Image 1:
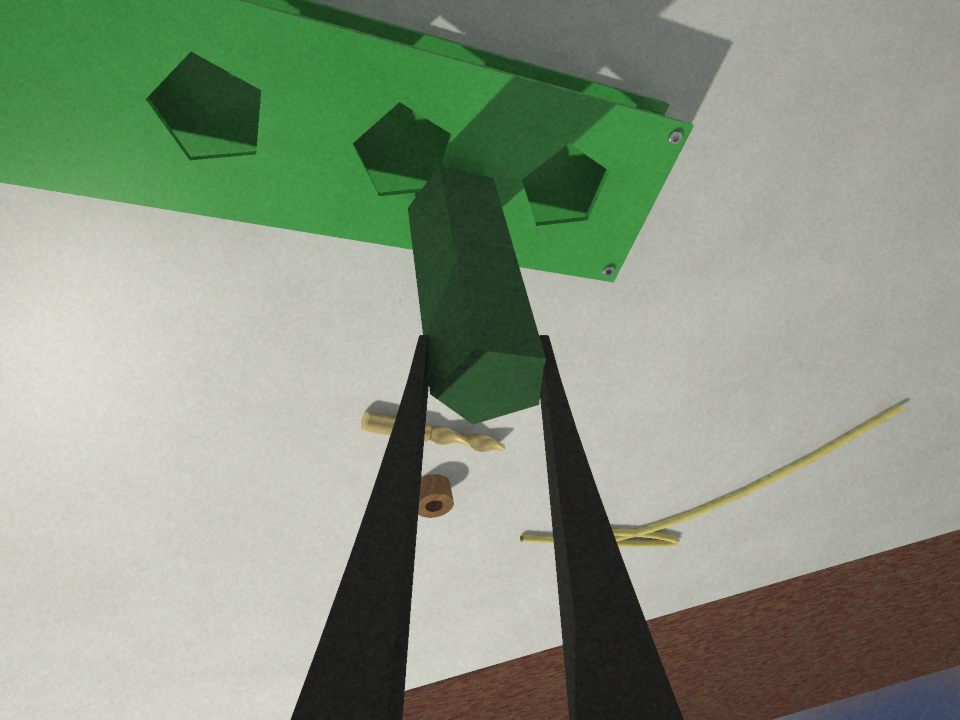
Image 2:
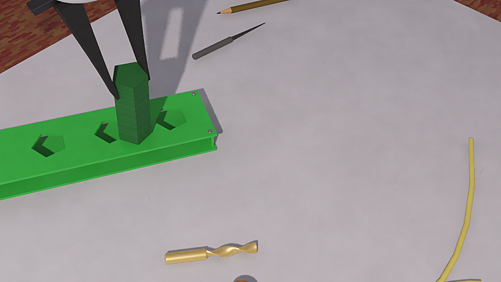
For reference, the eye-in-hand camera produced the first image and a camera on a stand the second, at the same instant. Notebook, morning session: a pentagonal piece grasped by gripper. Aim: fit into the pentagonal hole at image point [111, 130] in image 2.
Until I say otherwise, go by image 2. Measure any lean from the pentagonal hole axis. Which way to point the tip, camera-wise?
Toward the camera.
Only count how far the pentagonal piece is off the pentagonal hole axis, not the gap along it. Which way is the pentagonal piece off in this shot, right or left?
It's off to the right.
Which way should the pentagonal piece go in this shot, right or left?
It should go left.
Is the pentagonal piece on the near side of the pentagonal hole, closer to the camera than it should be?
Yes
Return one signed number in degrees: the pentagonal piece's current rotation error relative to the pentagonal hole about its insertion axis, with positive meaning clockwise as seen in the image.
-17
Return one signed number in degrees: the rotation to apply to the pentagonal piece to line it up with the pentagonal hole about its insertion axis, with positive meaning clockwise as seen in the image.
17
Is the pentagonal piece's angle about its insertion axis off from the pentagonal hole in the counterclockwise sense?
Yes.
